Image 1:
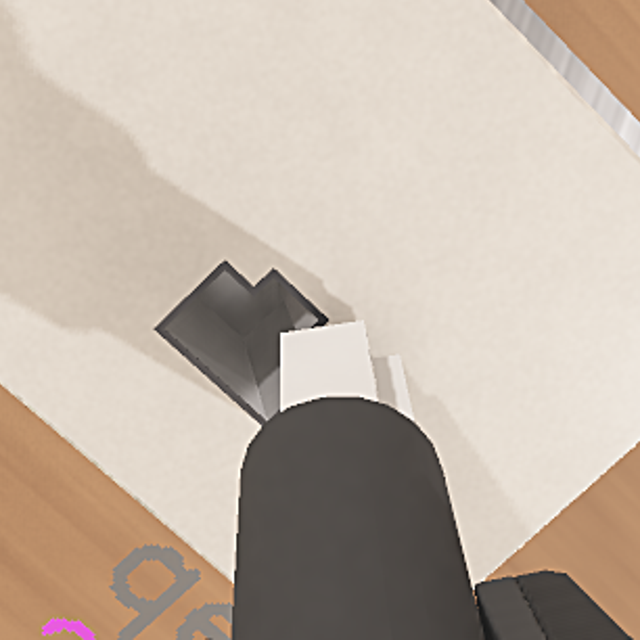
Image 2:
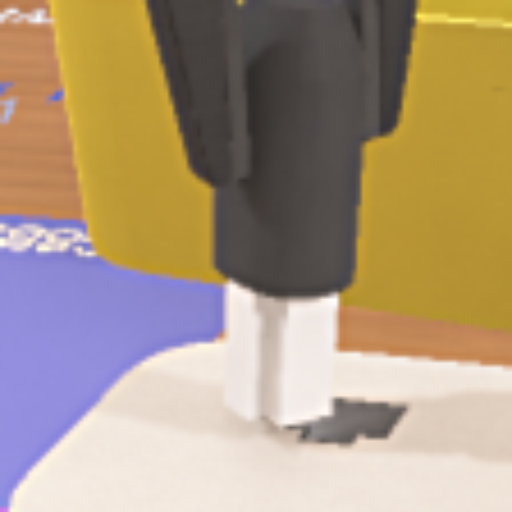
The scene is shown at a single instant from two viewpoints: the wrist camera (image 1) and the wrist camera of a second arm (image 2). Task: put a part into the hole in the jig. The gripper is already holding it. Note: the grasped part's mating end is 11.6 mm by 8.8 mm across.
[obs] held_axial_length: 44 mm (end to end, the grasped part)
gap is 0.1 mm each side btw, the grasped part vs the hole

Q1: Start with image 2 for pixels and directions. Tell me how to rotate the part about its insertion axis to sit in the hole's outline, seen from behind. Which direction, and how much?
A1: Counterclockwise, 33 degrees

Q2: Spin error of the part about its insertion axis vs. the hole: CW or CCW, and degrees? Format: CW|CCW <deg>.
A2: CW 33

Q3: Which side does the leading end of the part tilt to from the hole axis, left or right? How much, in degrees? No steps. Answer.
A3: Left, 8°

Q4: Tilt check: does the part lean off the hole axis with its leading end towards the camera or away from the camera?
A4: Towards

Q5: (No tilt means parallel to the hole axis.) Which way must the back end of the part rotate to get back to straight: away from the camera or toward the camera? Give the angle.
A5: Toward the camera, 4°

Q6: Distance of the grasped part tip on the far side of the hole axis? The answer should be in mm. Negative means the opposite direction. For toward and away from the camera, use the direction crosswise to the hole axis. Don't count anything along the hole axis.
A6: 0.4
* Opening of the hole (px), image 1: (246, 346)
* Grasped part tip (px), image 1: (335, 391)
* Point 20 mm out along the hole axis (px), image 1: (288, 491)
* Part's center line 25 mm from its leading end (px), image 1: (357, 613)
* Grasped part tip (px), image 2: (276, 404)
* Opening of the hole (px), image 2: (344, 416)
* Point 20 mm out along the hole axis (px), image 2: (330, 249)
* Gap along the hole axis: 2.2 mm
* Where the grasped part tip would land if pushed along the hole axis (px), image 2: (278, 421)
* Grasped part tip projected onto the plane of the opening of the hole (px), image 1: (329, 378)
